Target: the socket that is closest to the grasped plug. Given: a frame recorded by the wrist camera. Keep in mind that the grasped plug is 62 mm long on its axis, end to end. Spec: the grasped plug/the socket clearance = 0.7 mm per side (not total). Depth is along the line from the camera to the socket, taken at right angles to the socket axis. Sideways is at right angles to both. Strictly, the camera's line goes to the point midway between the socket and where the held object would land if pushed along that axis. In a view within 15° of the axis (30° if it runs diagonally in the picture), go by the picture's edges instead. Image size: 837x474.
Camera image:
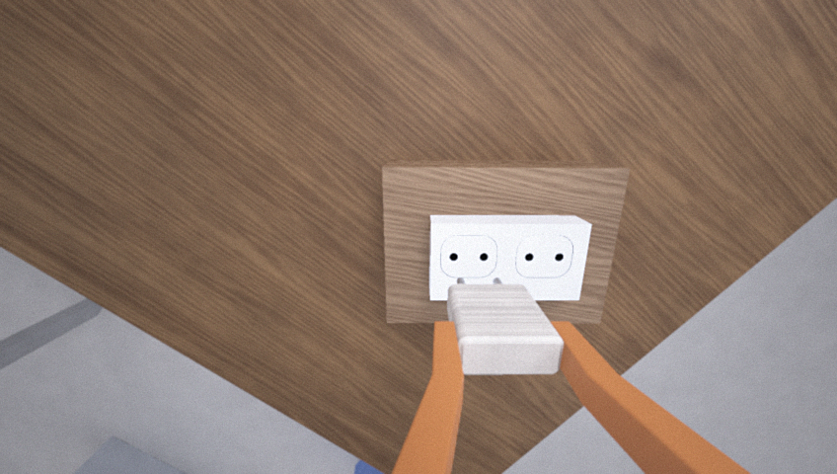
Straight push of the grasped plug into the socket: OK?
Yes. It's lined up and straight, so guide it straight in.
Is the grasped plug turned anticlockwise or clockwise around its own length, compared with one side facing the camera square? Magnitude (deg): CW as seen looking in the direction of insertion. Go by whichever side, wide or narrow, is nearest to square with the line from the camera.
clockwise, 24°
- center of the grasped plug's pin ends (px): x=478, y=280
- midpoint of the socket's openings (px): x=468, y=257
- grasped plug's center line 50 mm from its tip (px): x=502, y=337
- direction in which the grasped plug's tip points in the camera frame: [-0.01, -0.30, 0.96]
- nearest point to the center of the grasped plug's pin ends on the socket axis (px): x=478, y=281
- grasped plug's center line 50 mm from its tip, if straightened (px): x=501, y=337
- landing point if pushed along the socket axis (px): x=468, y=256
